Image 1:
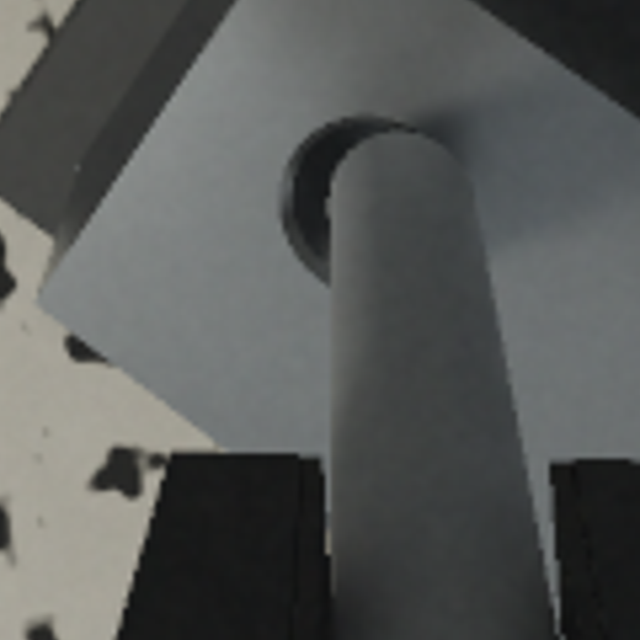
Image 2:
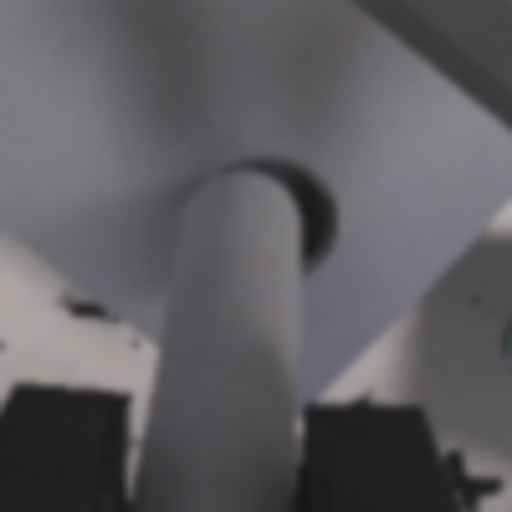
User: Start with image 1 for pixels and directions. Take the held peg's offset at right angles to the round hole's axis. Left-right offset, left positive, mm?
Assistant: -3.3 mm

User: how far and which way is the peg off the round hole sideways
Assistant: 3.3 mm right

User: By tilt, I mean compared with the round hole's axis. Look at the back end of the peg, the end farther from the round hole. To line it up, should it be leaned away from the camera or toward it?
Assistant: Away

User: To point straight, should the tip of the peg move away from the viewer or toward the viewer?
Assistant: toward
